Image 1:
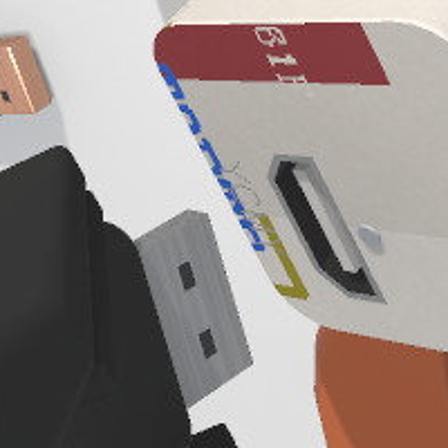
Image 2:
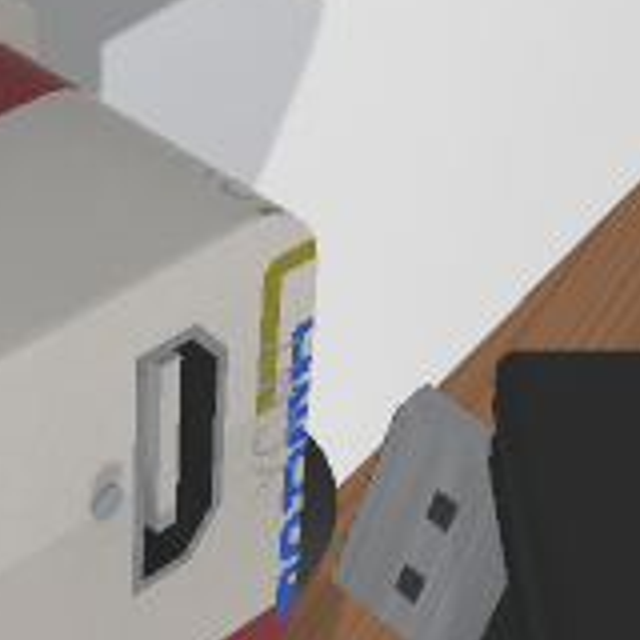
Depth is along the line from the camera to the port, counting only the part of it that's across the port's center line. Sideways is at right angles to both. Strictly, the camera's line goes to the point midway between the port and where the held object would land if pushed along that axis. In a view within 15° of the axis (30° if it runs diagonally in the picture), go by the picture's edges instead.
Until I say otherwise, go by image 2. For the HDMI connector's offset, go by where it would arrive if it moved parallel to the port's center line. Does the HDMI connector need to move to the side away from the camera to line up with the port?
No
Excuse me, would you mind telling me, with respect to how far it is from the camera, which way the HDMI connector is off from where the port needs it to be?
Too far from the camera
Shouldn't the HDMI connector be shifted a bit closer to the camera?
Yes
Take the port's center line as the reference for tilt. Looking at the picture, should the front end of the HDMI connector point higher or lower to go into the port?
lower
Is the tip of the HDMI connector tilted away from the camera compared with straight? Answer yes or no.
no
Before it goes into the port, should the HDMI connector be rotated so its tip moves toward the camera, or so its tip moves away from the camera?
It should be rotated so its tip moves away from the camera.
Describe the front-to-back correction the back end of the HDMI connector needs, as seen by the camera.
Leaning toward the camera
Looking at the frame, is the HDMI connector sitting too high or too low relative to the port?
Too high
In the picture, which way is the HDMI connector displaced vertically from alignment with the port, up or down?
Up
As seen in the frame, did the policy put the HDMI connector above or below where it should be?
Above
